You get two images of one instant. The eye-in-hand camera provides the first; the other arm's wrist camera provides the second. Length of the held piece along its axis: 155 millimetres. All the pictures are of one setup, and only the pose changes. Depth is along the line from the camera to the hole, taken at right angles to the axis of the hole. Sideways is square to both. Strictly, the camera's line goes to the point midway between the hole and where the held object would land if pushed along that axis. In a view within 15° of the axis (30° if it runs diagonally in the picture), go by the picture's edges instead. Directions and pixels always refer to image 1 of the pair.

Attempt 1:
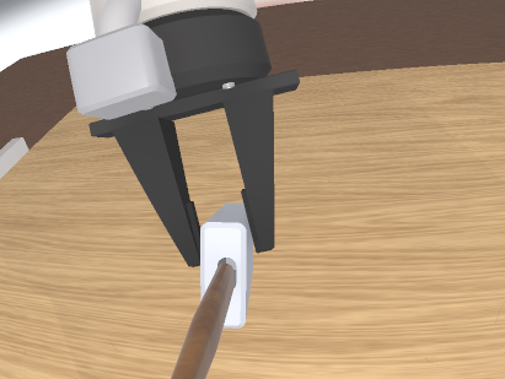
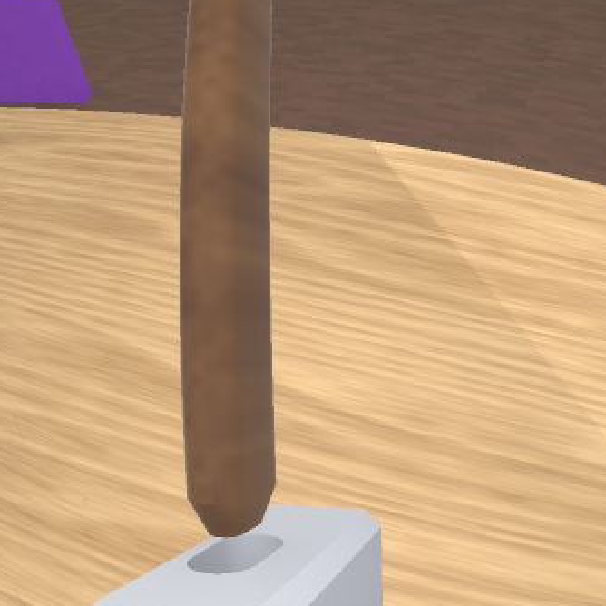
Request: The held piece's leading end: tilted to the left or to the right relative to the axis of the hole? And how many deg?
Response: 0.0°

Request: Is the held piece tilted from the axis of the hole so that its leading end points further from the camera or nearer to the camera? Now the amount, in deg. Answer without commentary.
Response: 0.1° nearer

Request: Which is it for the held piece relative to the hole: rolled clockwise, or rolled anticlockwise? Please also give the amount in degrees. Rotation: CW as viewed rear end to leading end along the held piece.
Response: 0.0°

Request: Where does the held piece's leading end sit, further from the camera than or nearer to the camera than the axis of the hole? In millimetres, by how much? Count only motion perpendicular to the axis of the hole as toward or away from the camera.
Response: 0.2 mm further
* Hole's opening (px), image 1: x=226, y=274

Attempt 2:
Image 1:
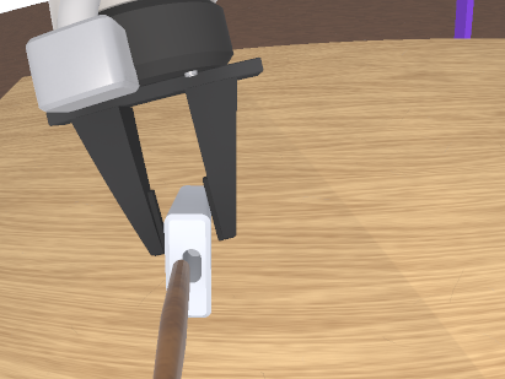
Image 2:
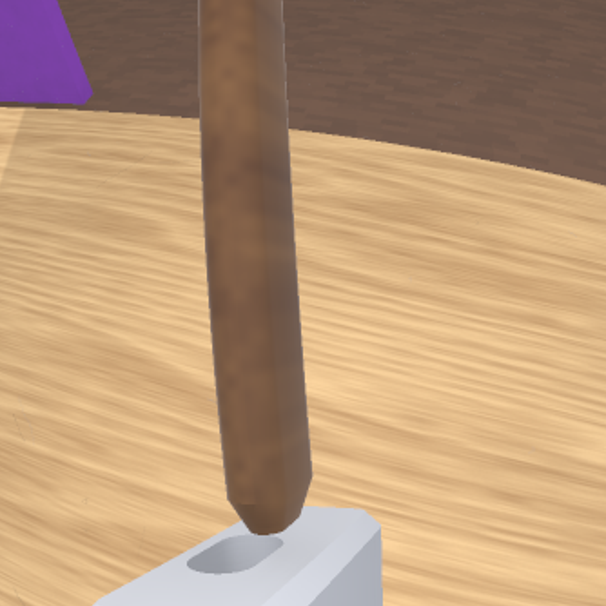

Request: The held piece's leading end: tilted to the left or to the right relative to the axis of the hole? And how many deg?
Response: 0.7° left

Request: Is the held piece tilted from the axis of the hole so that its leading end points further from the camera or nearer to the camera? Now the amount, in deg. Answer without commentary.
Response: 4.2° further

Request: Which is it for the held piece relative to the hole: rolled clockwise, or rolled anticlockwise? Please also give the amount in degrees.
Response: 0.0°

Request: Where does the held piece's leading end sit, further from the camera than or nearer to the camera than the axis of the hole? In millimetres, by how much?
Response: 2.5 mm further
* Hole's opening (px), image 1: x=191, y=266
